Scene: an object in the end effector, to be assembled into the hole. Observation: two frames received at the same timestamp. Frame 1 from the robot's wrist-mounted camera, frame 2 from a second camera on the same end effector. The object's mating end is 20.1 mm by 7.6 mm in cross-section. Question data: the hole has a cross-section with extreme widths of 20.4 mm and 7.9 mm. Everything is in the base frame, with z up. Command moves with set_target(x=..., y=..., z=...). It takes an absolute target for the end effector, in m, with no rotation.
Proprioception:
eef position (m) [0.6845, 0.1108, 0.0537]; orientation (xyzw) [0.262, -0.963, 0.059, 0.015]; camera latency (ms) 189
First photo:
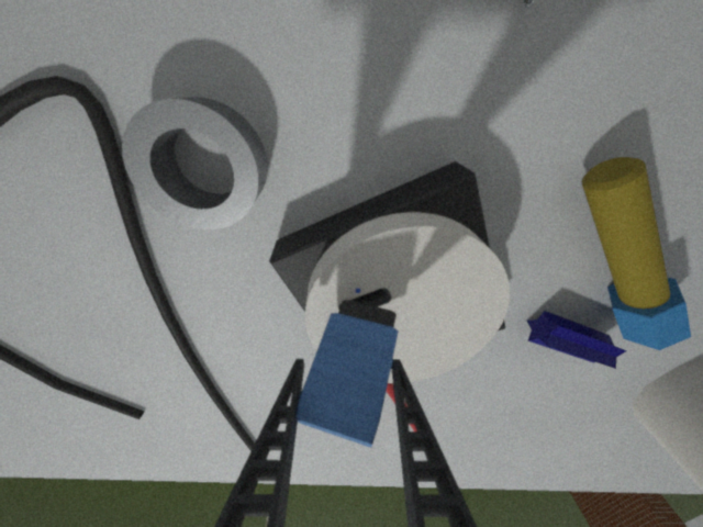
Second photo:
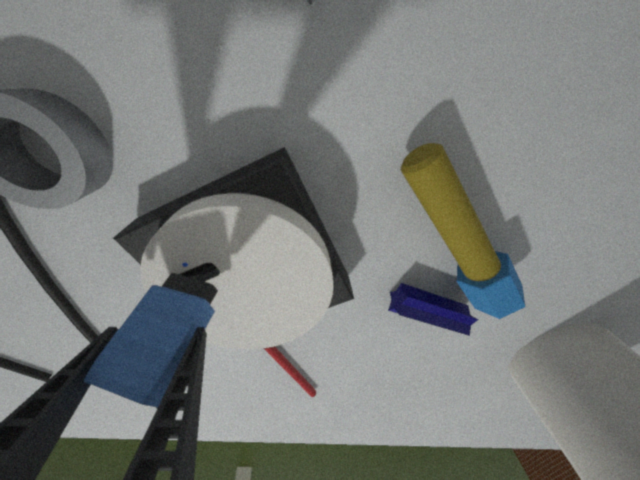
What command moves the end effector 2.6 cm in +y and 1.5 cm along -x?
set_target(x=0.6695, y=0.1368, z=0.0537)

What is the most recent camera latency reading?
189 ms

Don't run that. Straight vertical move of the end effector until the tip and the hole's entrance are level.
set_target(x=0.6845, y=0.1108, z=0.0495)
